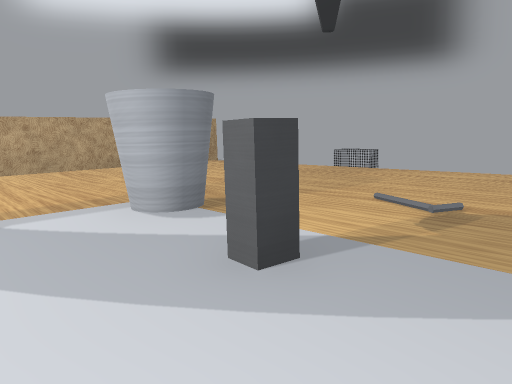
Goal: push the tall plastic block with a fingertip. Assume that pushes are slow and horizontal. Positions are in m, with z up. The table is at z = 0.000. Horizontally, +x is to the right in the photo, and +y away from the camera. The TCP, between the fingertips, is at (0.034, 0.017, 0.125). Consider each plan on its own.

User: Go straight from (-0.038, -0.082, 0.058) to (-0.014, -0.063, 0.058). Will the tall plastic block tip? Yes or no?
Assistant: Yes

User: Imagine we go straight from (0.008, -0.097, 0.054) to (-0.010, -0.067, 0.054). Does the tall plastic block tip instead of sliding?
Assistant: Yes.
